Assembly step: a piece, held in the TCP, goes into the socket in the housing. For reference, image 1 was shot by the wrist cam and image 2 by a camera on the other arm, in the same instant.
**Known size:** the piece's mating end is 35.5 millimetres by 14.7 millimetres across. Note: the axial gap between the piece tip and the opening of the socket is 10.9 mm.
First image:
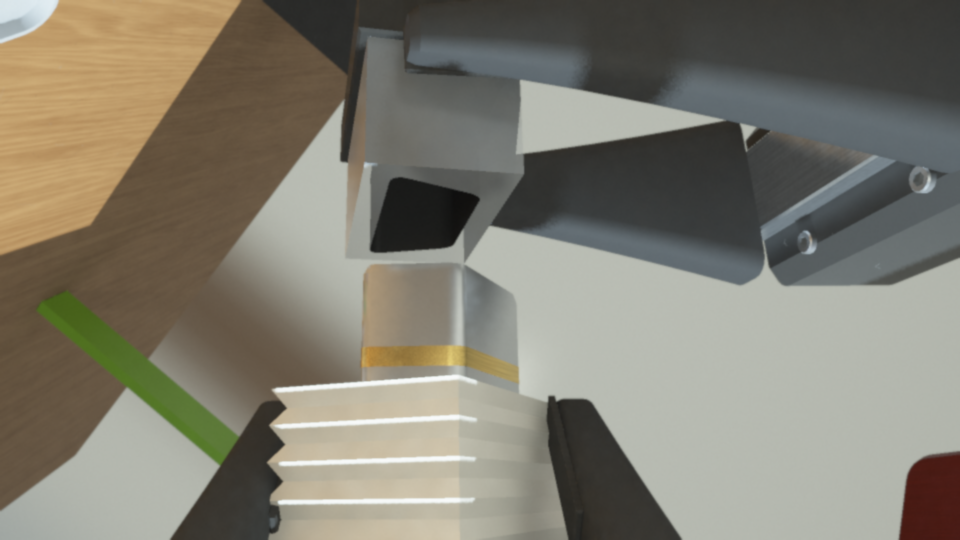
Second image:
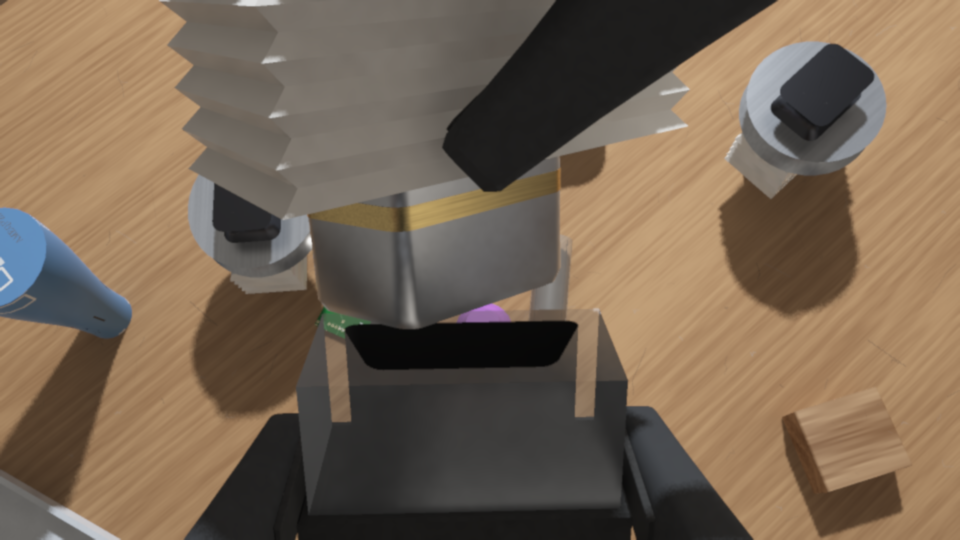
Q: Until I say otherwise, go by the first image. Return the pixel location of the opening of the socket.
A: (422, 221)
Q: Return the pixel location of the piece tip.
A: (452, 285)
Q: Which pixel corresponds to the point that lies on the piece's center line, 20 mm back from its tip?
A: (453, 405)
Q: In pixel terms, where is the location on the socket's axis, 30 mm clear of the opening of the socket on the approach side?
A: (422, 399)
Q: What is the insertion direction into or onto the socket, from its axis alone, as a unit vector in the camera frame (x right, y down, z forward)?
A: [-0.02, -0.95, 0.31]
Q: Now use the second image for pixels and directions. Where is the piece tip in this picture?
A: (458, 288)
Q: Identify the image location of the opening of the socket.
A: (461, 344)
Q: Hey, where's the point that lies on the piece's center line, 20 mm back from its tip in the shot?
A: (450, 143)
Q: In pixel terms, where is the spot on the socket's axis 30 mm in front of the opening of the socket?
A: (458, 141)
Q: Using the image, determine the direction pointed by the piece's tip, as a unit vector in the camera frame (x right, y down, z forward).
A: [0.04, 0.93, 0.35]
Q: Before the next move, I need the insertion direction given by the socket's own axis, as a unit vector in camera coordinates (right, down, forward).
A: [0.01, 0.94, 0.35]
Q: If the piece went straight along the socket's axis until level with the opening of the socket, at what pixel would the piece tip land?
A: (460, 360)
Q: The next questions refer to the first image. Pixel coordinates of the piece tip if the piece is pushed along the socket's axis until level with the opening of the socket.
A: (451, 224)
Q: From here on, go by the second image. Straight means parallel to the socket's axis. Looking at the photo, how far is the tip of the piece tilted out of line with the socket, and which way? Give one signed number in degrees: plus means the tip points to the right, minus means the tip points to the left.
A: 2°
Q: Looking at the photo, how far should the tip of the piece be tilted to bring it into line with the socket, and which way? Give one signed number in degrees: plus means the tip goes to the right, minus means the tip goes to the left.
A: -2°
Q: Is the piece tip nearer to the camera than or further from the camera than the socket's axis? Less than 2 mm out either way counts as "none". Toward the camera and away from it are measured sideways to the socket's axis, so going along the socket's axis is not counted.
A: Nearer
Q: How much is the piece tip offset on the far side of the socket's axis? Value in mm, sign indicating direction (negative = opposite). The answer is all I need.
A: -5.0
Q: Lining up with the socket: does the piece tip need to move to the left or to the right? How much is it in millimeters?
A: 0.3 mm right
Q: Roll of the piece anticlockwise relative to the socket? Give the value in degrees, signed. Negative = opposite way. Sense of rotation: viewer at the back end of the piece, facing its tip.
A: +35
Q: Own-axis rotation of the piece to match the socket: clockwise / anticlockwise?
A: Clockwise
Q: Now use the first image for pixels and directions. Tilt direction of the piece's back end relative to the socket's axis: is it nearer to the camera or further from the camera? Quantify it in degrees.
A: 2° further
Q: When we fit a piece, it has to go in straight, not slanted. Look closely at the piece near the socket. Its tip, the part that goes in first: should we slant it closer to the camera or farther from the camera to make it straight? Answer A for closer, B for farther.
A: B
